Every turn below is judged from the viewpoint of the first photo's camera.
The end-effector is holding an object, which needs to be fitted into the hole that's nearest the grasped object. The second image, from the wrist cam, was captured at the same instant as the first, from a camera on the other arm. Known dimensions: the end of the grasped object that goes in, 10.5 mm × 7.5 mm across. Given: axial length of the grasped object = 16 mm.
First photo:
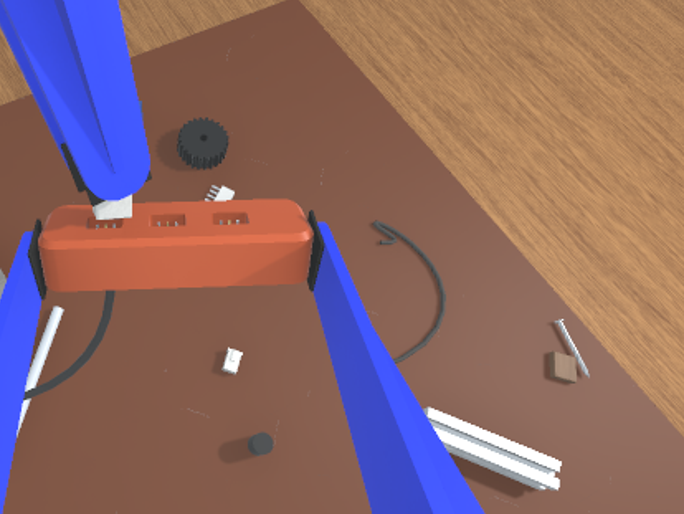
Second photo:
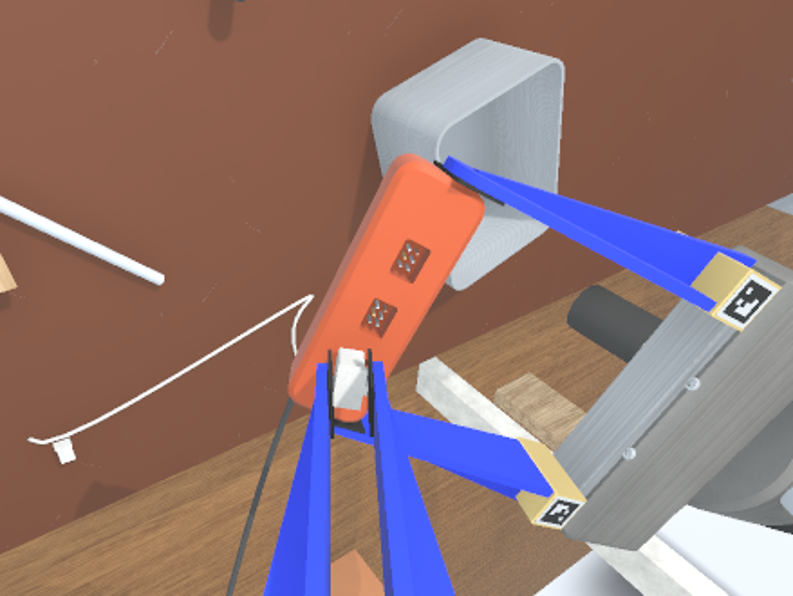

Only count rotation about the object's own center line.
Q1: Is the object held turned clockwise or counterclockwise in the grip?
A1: Clockwise
